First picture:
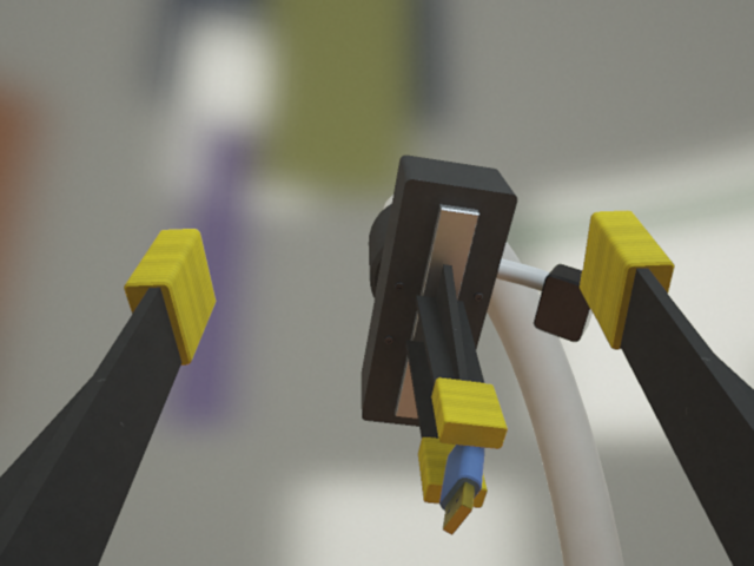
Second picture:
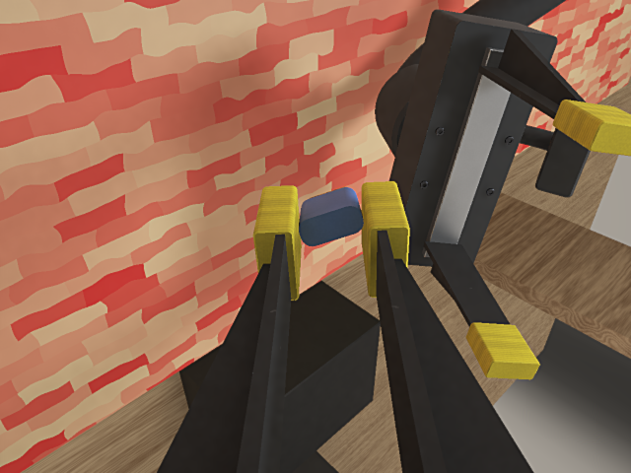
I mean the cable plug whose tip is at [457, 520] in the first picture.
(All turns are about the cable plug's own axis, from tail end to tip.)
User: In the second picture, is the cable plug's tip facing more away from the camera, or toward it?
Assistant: away

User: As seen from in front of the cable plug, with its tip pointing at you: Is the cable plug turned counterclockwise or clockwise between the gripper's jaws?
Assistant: clockwise

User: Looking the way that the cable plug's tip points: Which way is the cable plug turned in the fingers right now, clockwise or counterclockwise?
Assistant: counterclockwise
